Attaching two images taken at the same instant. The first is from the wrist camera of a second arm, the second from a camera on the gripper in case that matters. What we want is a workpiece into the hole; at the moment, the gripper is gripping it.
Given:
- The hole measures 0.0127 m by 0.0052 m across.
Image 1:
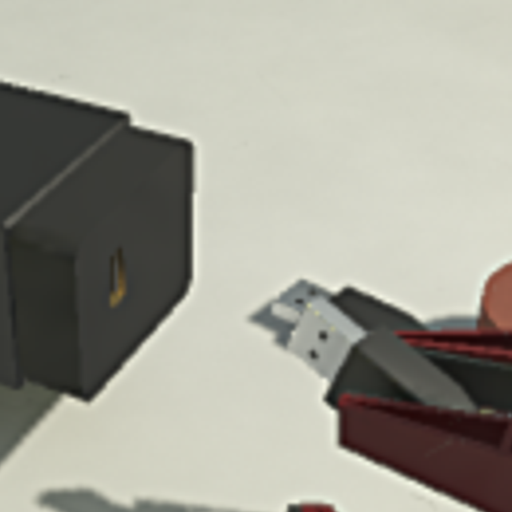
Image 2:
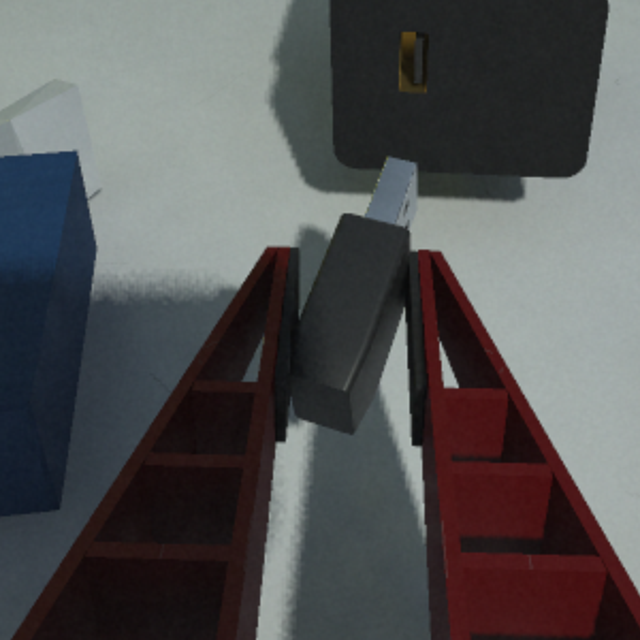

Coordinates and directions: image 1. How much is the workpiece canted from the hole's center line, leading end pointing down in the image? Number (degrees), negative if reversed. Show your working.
Leading end at (302, 321)
20 mm back along its center line: (385, 390)
If it were straight, that would be at (405, 352)
The difference has a component of 41.8 px down in the image
At about 5.53 px/mm, that's 41.8 / 5.53 = 7.6 mm
Its back end leans asin(7.6 / 20) = 22° that way, so its leading end points up in the image
Final answer: -22

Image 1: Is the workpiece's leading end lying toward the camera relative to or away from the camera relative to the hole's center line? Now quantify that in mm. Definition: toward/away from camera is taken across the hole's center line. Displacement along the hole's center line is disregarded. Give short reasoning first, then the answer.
Image 1: leading end at (302, 321), hole at (116, 276)
Image 2: leading end at (403, 182), hole at (413, 63)
Let g be the gap along the axis, d the offset away from image 1's camera, and s the offset downward in image 1
s ≈ -2.5 mm
In image 1 it looks 35.7 mm out along the axis: 0.91 g + 0.42 d = 35.7
In image 2 it looks -0.1 mm across the axis (right is positive): 0.8 d - 0.6 s = -0.1
Solving: g = 40.2 mm, d = -2.0 mm
Final answer: toward, 2.0 mm

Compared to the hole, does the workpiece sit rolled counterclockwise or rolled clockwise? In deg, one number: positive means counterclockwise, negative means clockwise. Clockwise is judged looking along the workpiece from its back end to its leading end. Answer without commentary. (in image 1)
-2
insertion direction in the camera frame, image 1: [-0.84, -0.29, 0.46]
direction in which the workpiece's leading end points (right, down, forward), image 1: [-0.67, -0.63, 0.40]
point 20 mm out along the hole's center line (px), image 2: (408, 124)
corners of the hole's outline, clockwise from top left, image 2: (399, 31), (428, 32), (426, 93), (398, 91)
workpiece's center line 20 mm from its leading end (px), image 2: (360, 298)
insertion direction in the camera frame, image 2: [0.09, -0.55, 0.83]
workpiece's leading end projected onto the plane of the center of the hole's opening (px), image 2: (414, 47)
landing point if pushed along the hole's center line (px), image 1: (116, 263)

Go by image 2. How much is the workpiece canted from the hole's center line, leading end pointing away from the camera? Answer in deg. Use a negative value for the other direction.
-18

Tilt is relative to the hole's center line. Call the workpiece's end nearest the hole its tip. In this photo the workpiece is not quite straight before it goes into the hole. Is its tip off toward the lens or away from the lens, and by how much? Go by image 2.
Toward the lens, 18°
